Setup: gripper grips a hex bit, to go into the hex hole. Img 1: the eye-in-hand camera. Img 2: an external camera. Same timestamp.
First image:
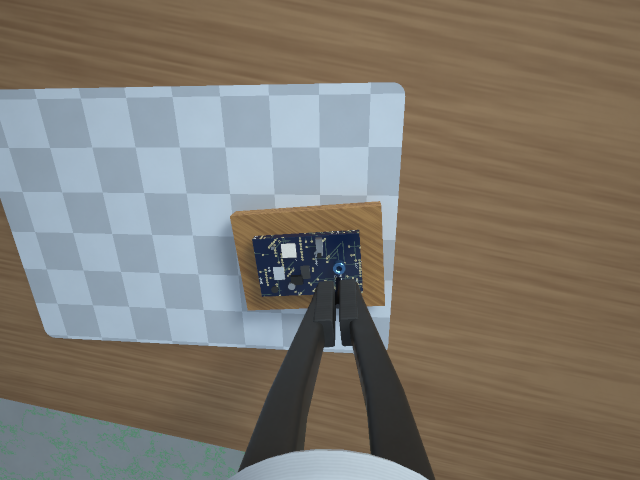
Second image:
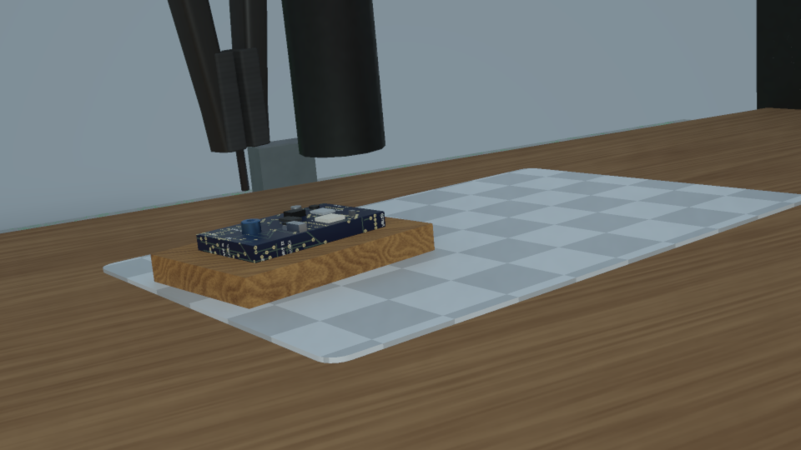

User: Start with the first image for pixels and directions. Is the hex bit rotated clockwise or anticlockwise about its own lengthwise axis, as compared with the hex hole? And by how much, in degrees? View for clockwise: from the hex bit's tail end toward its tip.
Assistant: Can't tell exactly from this view: probably between 11° clockwise and 37° anticlockwise. I'd look again from closer, or from another side.

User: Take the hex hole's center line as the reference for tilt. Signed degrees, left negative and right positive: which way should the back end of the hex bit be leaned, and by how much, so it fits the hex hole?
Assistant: -2°

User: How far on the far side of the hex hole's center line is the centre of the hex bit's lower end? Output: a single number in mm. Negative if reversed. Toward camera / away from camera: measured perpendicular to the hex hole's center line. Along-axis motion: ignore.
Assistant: 0.8
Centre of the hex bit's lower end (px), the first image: (338, 279)
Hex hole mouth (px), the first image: (339, 269)
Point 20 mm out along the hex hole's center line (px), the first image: (337, 282)
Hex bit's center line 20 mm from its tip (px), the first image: (338, 294)
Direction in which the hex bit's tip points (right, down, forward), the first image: [0.06, -0.34, 0.94]
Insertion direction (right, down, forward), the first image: [0.09, -0.35, 0.93]
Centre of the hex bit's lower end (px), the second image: (245, 190)
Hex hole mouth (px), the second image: (250, 220)
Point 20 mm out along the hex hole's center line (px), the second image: (244, 175)
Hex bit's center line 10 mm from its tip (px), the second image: (242, 168)
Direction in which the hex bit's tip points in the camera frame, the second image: [0.10, 0.96, 0.25]
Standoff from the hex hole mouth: 13.4 mm
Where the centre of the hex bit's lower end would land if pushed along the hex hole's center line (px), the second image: (249, 220)
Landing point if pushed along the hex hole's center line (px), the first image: (339, 270)
